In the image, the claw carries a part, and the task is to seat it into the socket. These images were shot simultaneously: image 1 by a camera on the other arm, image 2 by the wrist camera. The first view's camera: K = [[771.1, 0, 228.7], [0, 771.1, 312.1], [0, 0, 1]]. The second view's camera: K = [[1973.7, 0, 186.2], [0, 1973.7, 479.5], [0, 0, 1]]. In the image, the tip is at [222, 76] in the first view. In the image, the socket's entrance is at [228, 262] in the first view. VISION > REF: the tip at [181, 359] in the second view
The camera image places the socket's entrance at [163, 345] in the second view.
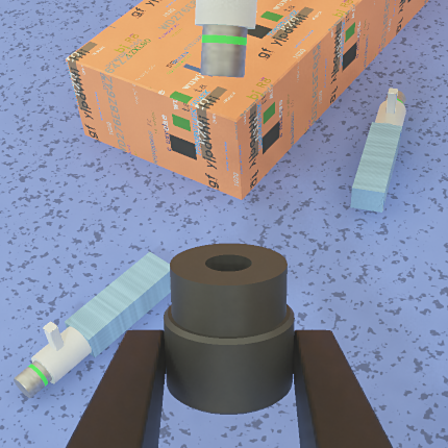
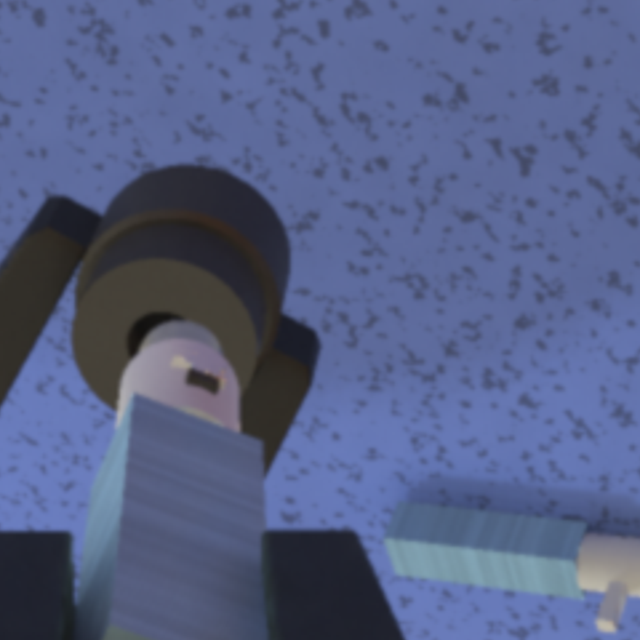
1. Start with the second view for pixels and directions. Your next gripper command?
Tilt the part's back end 5° left and 7° away from the camera, pivoting on its tip. Shift the part 2.1 mm left and 14.8 mm away from the camera. Then guide it straight in.

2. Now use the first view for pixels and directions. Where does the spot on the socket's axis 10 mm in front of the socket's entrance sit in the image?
[228, 207]

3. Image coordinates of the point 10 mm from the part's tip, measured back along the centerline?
[225, 15]

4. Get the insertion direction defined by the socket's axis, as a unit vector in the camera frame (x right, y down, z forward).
[0.01, 0.91, 0.42]

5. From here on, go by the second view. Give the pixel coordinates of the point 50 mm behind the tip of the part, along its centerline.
[168, 631]

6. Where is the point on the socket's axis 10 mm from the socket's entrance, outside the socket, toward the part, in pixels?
[149, 388]

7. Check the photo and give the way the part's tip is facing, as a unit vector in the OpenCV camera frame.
[0.01, -0.43, 0.90]

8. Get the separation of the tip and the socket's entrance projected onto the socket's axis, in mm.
29.2 mm

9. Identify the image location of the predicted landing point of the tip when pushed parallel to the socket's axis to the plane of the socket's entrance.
[220, 232]

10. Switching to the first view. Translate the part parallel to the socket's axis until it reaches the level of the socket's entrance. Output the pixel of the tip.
[223, 234]

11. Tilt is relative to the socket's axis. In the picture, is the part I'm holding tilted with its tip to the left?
Yes

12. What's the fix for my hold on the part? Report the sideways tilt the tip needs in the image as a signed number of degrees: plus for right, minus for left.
4°
